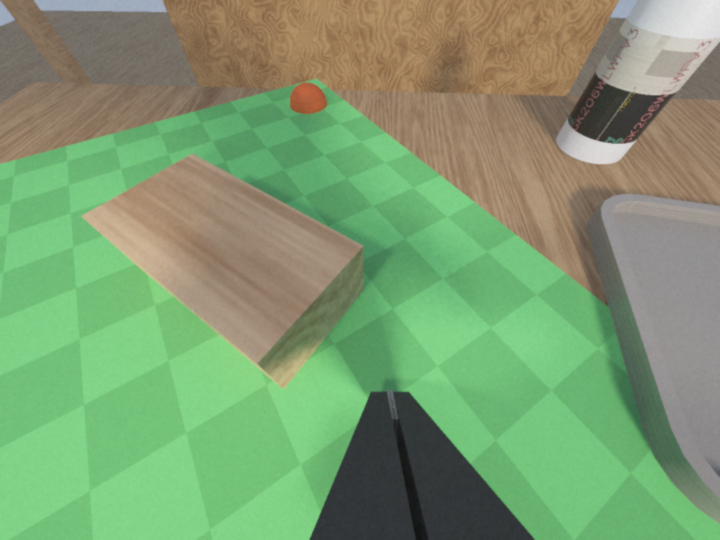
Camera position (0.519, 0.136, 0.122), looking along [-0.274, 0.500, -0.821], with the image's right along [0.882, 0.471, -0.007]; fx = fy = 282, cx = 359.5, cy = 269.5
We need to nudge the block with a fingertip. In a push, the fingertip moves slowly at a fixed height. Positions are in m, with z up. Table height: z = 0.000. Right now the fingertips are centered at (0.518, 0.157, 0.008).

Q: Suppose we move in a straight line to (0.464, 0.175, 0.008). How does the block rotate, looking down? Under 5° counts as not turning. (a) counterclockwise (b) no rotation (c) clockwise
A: b
